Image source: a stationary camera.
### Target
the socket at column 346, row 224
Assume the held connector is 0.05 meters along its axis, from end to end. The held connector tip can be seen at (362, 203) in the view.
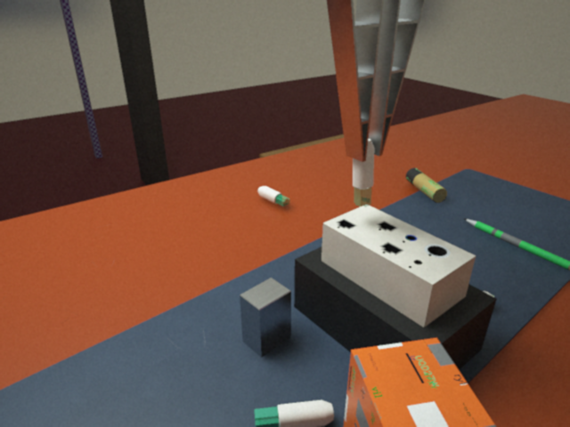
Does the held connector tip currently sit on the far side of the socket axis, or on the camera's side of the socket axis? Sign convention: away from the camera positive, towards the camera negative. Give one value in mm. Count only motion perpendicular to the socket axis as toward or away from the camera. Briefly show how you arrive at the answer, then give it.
Bottom at (362, 203), socket at (346, 224)
Gap along the axis ≈ 16.1 mm
Pushed straight in, it lands at (360, 222)
Its miss has a component of 3.3 px away from the camera
Scale that way ≈ 0.63 px/mm
Offset = 3.3 / 0.63 = 5.2 mm
Final answer: 5.2

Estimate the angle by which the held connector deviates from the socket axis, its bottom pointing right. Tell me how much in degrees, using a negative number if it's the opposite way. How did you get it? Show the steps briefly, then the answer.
Bottom at (362, 203)
30 mm back along its center line: (363, 166)
If it were straight, that would be at (366, 167)
The difference has a component of 2.9 px left
At about 1.38 px/mm, that's 2.9 / 1.38 = 2.1 mm
Its rear end leans asin(2.1 / 30) = 4° that way, so its bottom points right
Final answer: 4

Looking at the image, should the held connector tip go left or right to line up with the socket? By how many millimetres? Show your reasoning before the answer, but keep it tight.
Bottom at (362, 203), socket at (346, 224)
Gap along the axis ≈ 16.1 mm
Pushed straight in, it lands at (360, 222)
Its miss has a component of 14.2 px right
Scale that way ≈ 1.3 px/mm
Offset = 14.2 / 1.3 = 10.9 mm
Final answer: 10.9 mm left
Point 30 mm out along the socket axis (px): (349, 189)
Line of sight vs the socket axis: 60°
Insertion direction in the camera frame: [0.00, 0.88, 0.48]
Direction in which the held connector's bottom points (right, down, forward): [0.06, 0.91, 0.42]
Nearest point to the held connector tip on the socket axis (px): (347, 205)
